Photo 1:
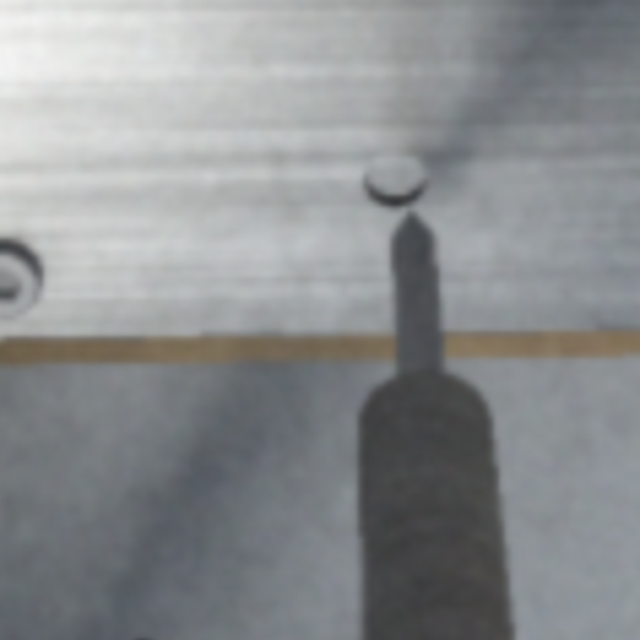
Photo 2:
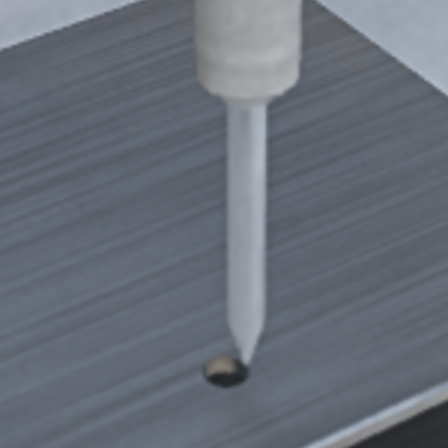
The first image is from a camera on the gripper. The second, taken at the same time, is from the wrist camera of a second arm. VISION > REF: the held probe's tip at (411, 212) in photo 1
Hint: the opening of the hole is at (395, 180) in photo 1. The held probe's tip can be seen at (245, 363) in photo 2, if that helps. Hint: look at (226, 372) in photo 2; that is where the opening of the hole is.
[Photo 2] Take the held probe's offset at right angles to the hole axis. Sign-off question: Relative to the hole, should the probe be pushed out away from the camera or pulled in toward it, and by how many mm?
Out away from the camera, 0.6 mm
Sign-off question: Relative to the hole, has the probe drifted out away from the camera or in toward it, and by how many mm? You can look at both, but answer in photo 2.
In toward the camera, 0.6 mm
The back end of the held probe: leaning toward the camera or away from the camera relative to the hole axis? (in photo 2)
Away
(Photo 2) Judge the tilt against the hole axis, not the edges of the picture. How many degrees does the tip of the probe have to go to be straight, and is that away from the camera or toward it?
3°, away from the camera
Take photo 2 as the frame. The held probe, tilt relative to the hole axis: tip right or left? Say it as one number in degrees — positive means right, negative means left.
1
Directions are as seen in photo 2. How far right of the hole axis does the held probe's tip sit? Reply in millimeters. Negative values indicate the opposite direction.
1.7
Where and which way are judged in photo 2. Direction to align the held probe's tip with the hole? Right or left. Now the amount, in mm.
1.7 mm left
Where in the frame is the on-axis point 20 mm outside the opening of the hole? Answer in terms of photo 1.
(396, 341)
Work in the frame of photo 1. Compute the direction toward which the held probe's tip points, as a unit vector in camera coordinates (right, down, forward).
[-0.04, -0.58, 0.82]
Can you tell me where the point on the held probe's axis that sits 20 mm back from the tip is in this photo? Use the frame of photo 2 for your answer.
(247, 163)
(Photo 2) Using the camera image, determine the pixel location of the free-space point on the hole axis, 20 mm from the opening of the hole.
(229, 184)
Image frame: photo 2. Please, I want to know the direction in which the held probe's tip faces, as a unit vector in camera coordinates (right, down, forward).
[0.04, 0.75, 0.66]
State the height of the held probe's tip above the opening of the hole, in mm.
1.6
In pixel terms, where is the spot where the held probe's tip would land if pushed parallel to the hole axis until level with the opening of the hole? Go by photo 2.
(245, 377)
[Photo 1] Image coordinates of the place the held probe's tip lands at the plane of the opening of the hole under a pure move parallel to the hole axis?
(411, 200)
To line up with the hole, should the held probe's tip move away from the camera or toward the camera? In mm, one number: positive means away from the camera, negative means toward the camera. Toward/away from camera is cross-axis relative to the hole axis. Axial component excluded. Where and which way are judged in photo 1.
-1.5
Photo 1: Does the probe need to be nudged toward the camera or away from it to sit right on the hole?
Toward it
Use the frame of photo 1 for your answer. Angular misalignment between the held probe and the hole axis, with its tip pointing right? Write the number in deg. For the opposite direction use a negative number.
-1
